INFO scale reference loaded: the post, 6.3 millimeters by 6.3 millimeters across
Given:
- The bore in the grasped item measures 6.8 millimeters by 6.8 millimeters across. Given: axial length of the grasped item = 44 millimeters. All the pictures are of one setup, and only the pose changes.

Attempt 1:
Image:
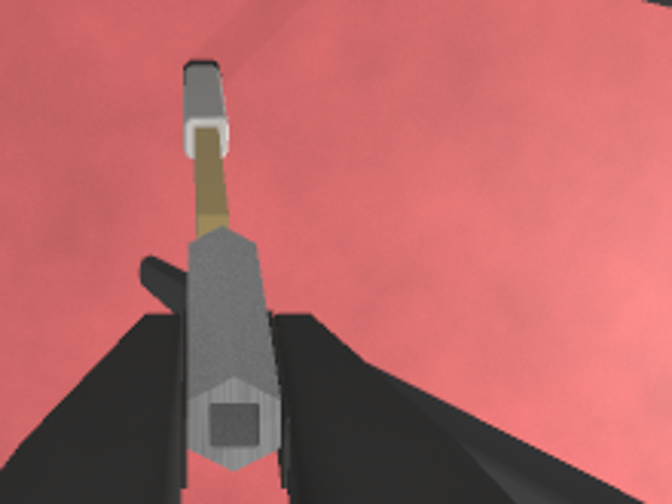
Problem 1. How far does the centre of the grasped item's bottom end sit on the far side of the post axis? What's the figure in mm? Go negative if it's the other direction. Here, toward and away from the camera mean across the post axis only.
1.2
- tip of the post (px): (212, 230)
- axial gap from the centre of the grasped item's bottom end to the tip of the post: 10.9 mm

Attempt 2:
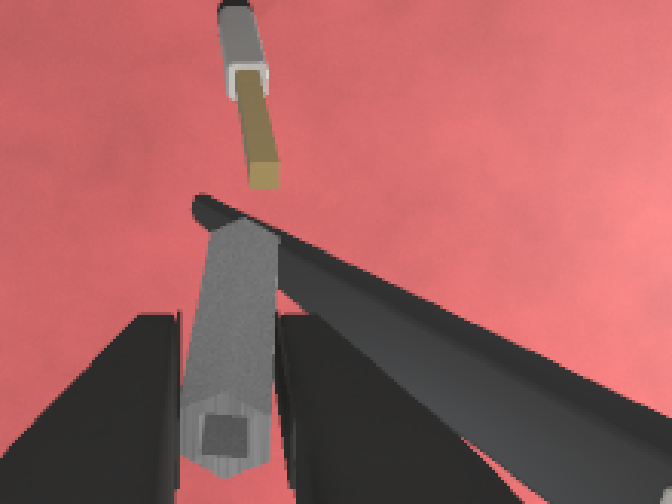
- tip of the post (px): (265, 176)
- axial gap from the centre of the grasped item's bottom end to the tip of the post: 28.7 mm

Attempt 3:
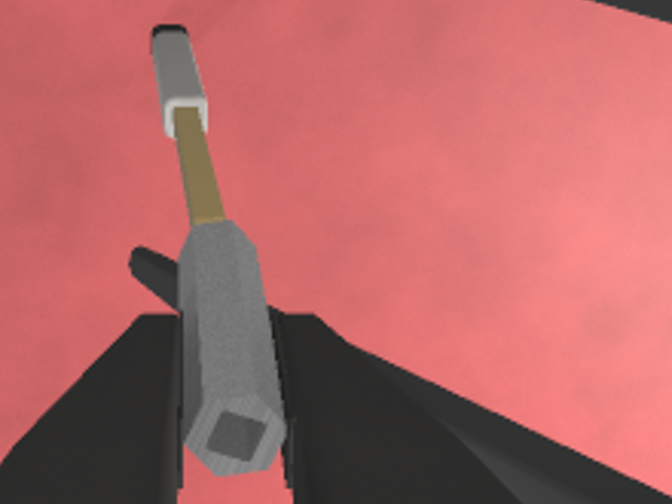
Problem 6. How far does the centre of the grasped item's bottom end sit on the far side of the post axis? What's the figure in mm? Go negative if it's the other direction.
-2.7
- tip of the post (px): (209, 232)
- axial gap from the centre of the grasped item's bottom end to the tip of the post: 11.5 mm
